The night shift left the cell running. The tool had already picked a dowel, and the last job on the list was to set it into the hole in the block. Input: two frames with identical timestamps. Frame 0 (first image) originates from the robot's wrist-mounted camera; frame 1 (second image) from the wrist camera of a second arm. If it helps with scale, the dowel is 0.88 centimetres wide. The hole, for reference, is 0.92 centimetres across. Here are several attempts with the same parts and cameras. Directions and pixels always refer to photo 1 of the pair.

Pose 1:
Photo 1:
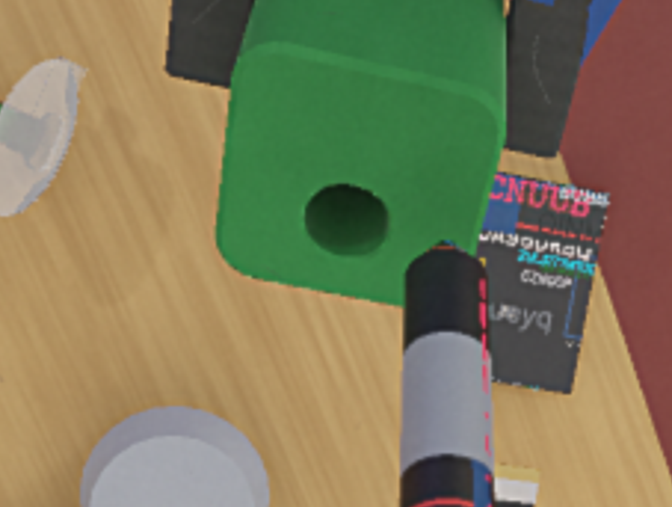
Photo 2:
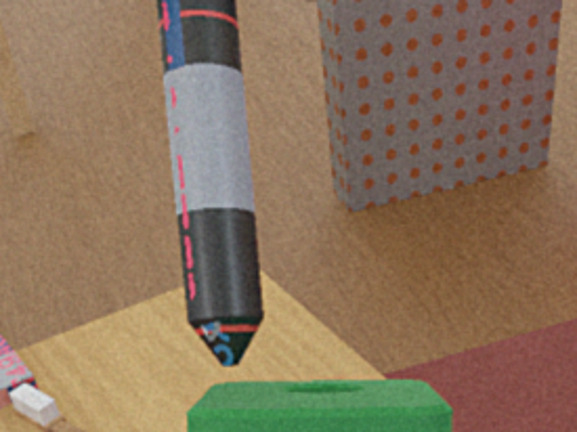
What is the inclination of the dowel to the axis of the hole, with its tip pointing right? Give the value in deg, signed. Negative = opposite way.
-3

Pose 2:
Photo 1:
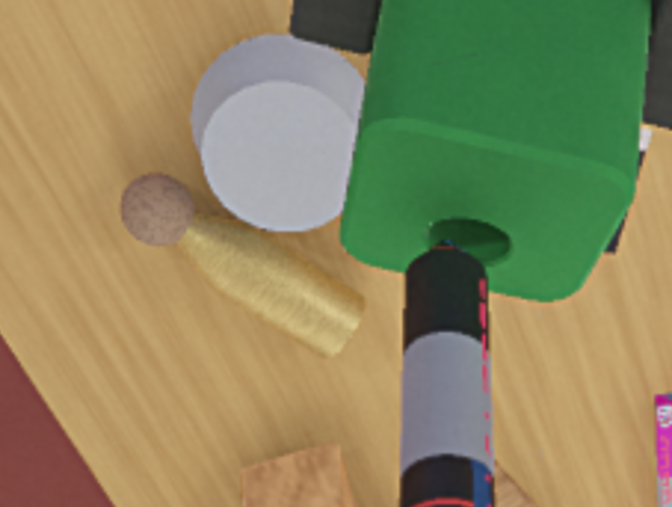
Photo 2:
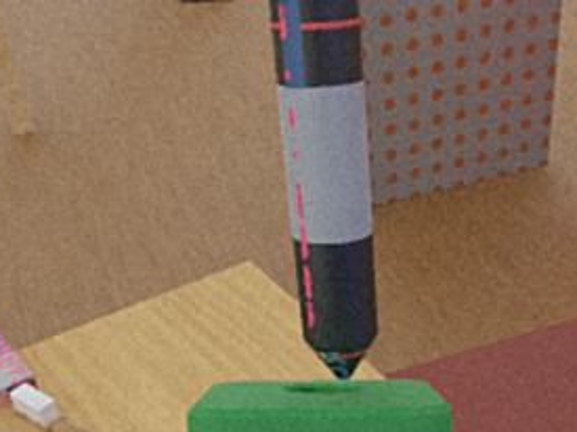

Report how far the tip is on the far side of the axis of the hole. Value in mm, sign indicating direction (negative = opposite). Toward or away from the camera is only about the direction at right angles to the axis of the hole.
-1.3

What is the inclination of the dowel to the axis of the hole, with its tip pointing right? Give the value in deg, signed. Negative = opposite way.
-6

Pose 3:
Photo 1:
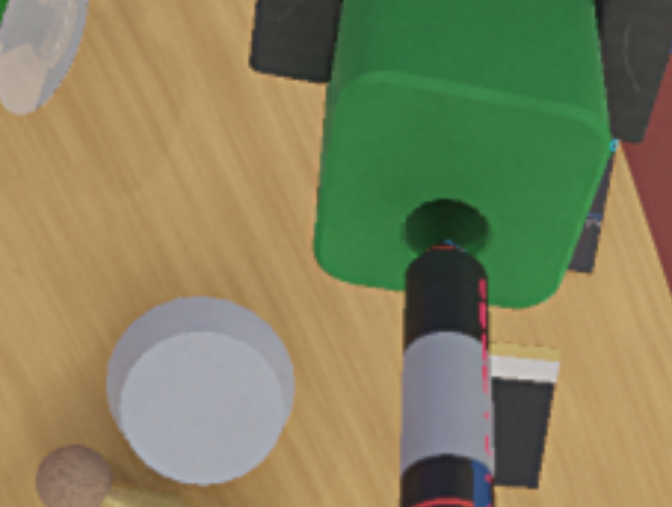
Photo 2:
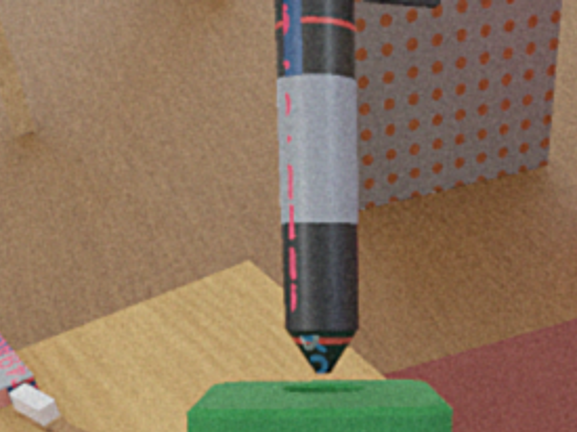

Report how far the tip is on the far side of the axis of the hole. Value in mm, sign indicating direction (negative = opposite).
0.0

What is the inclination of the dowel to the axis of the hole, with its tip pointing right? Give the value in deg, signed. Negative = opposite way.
0
